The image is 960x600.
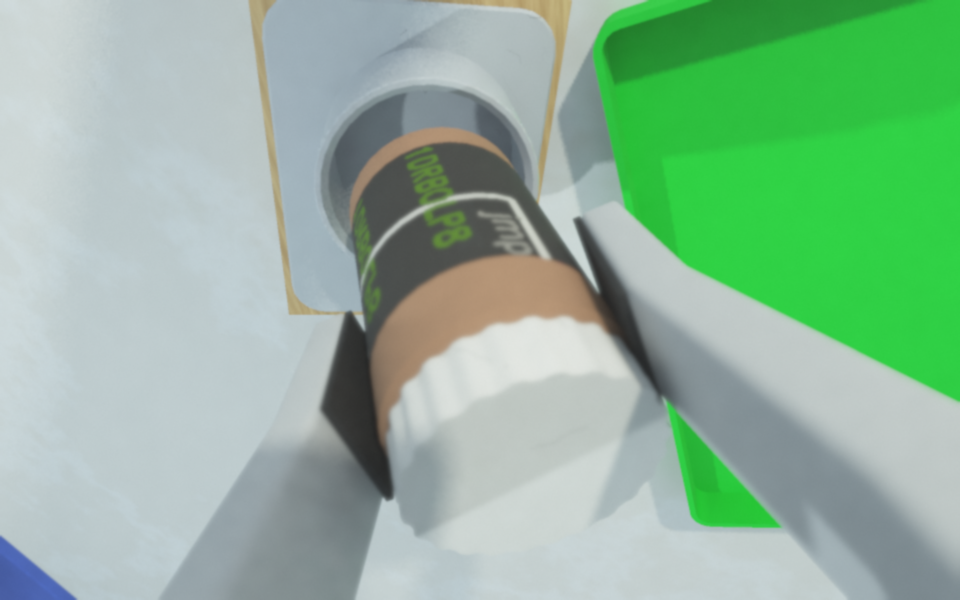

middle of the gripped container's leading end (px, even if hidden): (435, 207)
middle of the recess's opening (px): (428, 193)
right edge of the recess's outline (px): (526, 182)
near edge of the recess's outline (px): (416, 93)
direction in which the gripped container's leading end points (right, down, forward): [-0.23, -0.60, 0.77]
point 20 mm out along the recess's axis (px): (432, 226)
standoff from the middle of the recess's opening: 9 mm
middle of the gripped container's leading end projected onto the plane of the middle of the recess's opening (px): (434, 194)
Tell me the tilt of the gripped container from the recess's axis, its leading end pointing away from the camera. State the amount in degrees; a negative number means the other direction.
-2.0
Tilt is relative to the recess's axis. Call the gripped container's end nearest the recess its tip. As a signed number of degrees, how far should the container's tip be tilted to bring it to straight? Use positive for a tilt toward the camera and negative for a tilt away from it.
-2.0°
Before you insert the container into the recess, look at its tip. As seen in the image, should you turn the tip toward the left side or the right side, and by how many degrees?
The right side, 6.8 degrees
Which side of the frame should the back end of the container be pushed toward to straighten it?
Left
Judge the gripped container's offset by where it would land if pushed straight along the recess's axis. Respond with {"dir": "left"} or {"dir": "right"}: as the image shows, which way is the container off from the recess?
{"dir": "right"}
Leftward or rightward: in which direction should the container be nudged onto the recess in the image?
Leftward
